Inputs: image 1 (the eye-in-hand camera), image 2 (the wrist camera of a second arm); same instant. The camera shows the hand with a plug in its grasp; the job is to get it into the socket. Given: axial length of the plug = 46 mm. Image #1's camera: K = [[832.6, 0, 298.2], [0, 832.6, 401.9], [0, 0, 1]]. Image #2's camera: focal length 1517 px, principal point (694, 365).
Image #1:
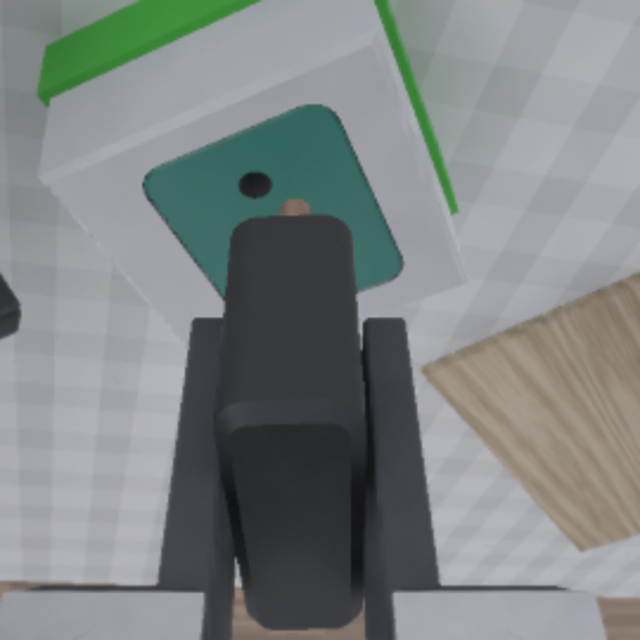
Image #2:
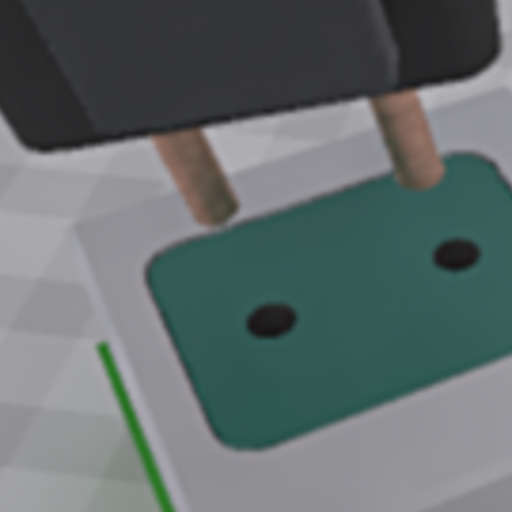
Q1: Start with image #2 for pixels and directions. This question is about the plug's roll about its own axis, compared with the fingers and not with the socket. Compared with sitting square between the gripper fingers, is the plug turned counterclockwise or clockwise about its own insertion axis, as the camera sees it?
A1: Counterclockwise
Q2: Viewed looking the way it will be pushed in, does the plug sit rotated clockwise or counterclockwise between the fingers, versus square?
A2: counterclockwise
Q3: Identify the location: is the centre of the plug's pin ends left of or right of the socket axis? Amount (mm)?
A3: 2.3 mm left
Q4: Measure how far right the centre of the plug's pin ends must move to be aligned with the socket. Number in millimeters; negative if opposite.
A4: 2.3
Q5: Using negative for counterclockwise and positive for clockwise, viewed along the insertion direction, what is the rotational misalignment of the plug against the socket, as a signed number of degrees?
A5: +21°
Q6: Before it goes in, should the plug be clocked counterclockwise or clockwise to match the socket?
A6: counterclockwise
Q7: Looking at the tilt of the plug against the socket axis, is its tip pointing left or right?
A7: right
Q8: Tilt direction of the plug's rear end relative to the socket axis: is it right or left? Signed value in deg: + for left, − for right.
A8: 8
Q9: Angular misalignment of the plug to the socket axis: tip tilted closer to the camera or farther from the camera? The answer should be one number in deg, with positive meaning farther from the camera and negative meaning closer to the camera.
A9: 3
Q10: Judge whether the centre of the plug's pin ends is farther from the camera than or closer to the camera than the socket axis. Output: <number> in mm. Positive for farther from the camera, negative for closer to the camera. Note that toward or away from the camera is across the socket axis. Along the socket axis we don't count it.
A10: 2.1
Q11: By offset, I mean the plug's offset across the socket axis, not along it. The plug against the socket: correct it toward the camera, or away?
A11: toward the camera
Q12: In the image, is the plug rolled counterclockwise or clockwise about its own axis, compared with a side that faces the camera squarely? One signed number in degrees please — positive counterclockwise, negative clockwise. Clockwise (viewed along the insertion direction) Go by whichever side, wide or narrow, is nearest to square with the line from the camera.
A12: -16
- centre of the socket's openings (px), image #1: (281, 230)
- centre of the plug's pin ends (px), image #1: (298, 267)
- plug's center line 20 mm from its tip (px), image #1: (298, 366)
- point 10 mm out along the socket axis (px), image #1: (286, 277)
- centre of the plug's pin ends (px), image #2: (320, 195)
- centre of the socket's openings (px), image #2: (365, 287)
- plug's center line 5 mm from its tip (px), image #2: (303, 157)
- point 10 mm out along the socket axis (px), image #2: (349, 211)
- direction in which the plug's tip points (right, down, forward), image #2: [0.10, 0.59, 0.80]
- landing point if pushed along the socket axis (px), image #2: (339, 277)
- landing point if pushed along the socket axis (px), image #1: (292, 216)
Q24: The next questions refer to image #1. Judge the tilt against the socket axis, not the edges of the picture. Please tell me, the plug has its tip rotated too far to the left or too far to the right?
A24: Too far to the right.
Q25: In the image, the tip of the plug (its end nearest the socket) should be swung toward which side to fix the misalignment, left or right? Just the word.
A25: left
